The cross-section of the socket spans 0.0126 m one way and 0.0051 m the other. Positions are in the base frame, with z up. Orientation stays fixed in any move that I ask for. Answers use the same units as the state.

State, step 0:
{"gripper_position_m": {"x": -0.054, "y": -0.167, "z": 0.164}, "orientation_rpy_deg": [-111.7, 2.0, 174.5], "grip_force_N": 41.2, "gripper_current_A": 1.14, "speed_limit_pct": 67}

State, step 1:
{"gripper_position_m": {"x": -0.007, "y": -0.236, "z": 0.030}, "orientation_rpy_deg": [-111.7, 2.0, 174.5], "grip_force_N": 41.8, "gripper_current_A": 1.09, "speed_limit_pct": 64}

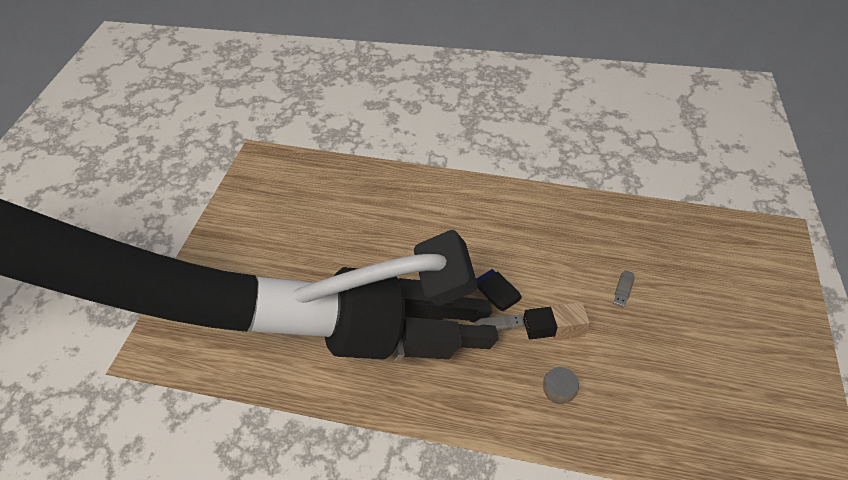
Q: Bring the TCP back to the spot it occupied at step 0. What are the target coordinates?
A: {"x": -0.054, "y": -0.167, "z": 0.164}
